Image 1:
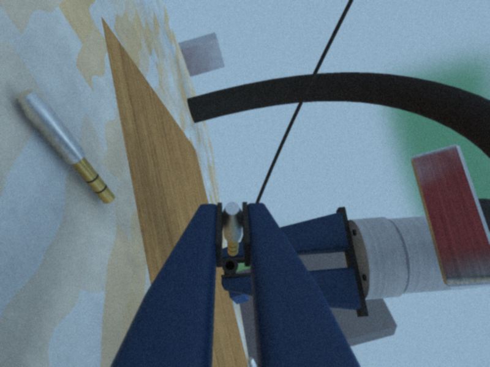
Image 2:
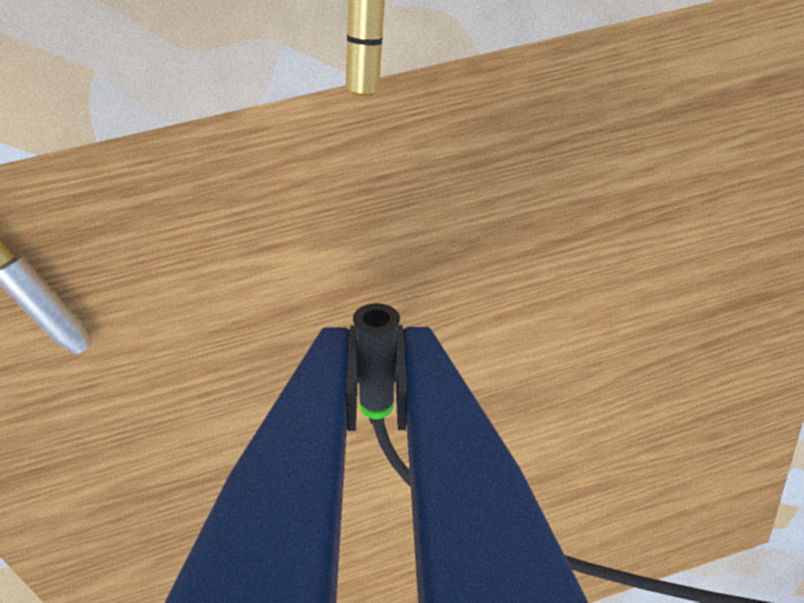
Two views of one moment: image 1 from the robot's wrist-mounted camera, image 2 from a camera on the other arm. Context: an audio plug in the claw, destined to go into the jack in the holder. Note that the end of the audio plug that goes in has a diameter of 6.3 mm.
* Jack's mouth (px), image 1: [230, 265]
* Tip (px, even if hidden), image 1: [233, 251]
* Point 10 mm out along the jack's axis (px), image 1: [230, 262]
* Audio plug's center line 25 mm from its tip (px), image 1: [232, 237]
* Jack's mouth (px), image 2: [376, 318]
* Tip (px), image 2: [362, 93]
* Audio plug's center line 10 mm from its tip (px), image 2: [364, 35]
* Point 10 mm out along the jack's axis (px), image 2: [376, 287]
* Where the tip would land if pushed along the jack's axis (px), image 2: [366, 321]
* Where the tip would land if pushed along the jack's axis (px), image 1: [232, 268]
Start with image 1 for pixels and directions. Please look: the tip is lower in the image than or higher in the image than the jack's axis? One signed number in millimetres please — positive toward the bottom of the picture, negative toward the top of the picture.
2
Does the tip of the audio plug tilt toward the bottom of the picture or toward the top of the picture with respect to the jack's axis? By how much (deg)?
4° down
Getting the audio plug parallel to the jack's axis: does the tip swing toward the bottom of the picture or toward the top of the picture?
Up
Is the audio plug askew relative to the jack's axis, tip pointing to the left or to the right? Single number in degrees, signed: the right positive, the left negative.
1
